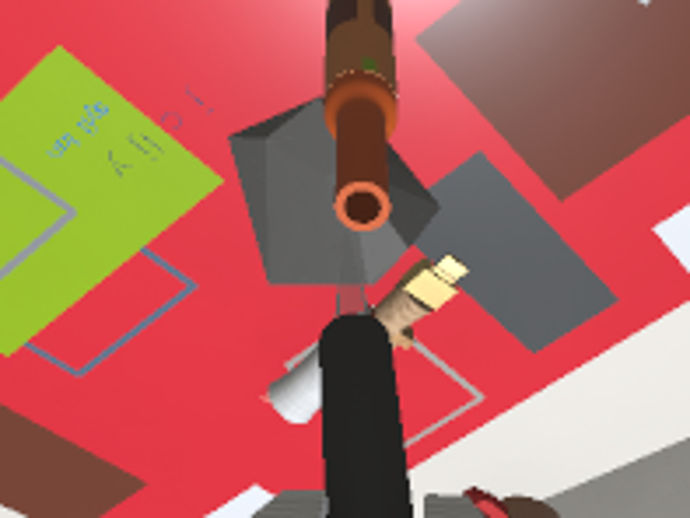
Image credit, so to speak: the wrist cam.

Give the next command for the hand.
Swing the held object's tail end 2° left and 4° away from the camera, pivoting on its tip. Shift the held object 3 mm right and 7 mm away from the camera. Then guide it straight in.
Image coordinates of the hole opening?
(362, 207)
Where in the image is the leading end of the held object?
(346, 236)
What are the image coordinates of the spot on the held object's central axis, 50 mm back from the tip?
(363, 442)
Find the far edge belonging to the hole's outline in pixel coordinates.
(362, 223)
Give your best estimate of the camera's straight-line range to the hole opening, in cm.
19.3 cm
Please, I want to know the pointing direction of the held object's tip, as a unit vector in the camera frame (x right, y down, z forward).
[-0.13, -0.64, 0.75]
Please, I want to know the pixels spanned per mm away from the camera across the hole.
5.6
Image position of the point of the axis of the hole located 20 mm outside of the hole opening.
(363, 274)
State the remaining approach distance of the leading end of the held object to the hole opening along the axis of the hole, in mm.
22 mm
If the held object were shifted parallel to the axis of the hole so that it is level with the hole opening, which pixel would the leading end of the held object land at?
(346, 163)
